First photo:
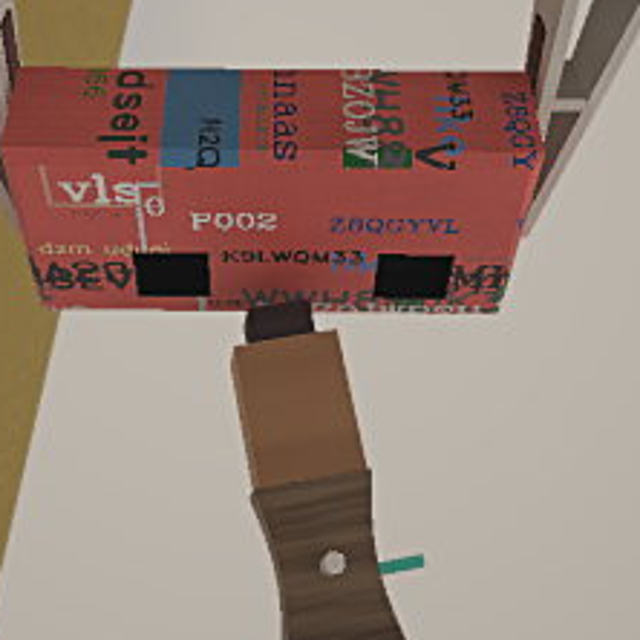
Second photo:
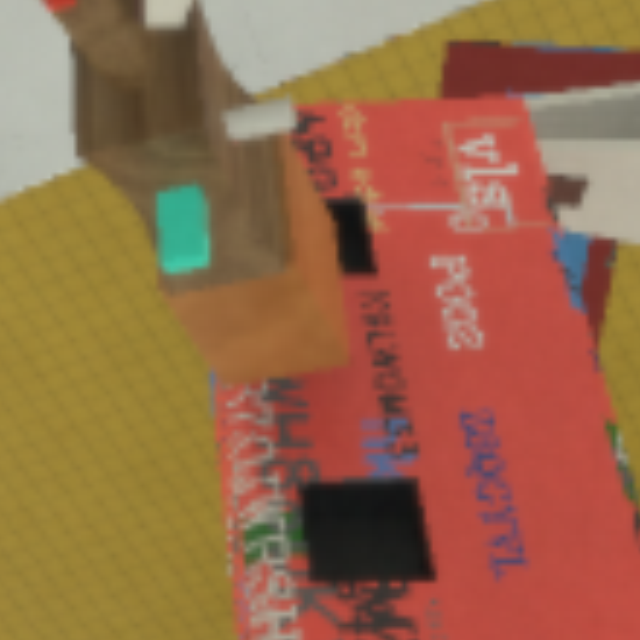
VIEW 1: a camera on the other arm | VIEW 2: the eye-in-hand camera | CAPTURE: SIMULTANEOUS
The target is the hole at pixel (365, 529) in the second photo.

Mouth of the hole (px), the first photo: (412, 277)
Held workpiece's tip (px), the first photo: (274, 311)
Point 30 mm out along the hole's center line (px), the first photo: (432, 481)
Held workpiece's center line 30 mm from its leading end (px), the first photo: (319, 536)
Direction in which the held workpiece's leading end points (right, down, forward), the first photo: [-0.18, -0.91, 0.37]
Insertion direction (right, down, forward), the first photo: [0.01, -0.75, 0.66]
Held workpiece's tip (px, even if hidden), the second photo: (294, 330)
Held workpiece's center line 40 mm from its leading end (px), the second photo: (156, 94)
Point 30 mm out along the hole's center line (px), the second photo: (390, 286)
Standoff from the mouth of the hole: 3.3 mm
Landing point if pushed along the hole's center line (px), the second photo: (293, 354)
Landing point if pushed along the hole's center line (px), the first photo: (275, 292)
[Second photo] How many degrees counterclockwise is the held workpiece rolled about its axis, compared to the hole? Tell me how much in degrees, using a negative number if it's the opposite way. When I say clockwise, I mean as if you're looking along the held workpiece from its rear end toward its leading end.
-2
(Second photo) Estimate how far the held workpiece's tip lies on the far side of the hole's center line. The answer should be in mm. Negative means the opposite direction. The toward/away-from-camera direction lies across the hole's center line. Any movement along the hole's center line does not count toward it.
+17.8
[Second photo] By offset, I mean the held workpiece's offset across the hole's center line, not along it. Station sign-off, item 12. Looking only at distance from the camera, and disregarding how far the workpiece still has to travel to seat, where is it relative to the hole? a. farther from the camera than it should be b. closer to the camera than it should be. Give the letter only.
a
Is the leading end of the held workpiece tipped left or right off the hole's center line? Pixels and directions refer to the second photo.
Right
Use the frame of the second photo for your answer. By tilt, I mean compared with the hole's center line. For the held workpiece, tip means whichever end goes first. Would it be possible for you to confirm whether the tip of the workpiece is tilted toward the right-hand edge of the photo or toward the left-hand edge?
It is tilted toward the right-hand edge.
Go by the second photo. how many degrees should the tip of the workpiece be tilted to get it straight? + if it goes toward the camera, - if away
+15°
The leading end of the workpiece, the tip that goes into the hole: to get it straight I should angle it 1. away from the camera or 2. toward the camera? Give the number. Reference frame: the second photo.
2
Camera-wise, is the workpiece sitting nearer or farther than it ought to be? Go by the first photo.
farther
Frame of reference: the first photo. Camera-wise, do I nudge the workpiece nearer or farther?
nearer
